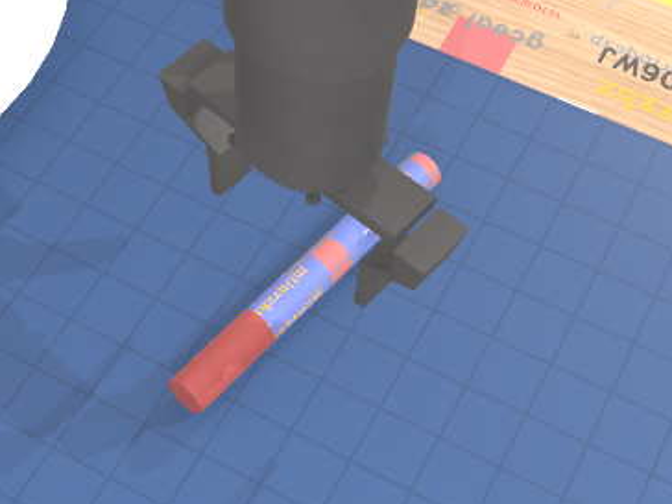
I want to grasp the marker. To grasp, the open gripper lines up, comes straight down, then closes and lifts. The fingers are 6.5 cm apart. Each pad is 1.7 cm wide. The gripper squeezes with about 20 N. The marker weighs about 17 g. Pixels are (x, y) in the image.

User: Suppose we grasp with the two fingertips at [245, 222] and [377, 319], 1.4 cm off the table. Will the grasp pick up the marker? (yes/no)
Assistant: no
